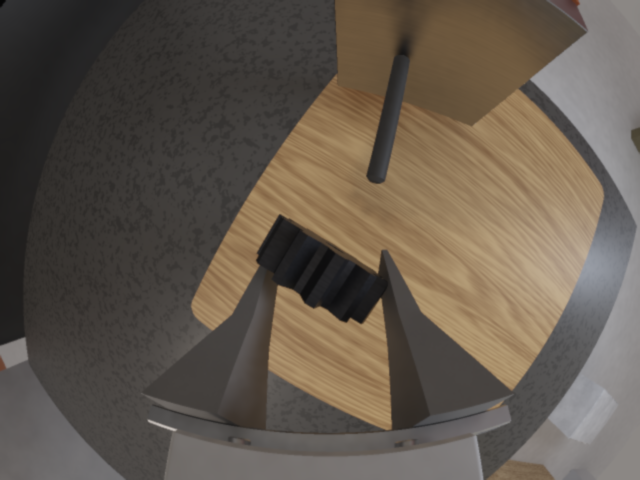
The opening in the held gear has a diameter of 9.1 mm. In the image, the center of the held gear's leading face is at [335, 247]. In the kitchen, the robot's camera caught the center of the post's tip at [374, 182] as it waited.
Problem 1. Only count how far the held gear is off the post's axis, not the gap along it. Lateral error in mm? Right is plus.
-8.7 mm
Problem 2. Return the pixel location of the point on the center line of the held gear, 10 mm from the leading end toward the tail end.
[322, 268]
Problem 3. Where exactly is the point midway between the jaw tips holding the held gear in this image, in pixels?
[327, 263]
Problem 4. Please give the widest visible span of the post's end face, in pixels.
12
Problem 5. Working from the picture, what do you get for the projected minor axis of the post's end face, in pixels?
3
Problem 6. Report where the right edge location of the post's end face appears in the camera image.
[380, 183]
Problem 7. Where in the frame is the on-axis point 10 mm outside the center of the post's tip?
[368, 206]
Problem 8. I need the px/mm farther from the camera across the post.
0.6
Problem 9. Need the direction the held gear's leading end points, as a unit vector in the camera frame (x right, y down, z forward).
[0.53, -0.85, -0.05]
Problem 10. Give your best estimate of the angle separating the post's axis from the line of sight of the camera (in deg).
77
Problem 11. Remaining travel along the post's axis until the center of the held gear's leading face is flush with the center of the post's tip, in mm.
29.0 mm
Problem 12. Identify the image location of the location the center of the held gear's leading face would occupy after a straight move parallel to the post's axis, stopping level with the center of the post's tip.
[353, 179]
